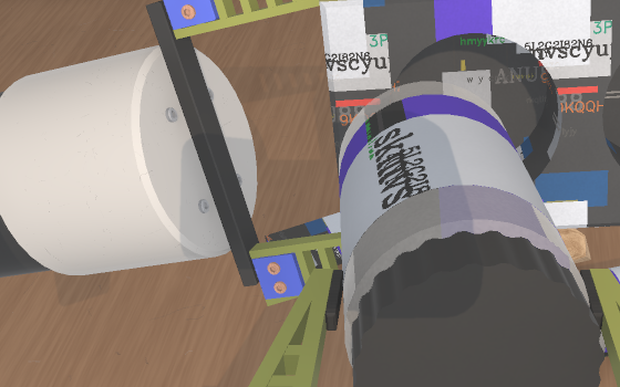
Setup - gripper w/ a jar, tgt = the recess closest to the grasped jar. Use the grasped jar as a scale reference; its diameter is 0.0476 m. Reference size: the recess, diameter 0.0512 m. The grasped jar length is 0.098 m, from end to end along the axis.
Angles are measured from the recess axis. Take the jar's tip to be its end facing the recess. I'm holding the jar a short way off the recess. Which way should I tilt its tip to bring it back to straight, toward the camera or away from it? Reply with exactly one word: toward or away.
away
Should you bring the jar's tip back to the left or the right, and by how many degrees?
The right, 6°
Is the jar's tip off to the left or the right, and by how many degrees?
The left, 6°
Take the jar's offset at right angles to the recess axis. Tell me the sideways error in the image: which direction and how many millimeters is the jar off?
Left, 14.2 mm
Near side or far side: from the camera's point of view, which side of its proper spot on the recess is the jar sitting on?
Far side
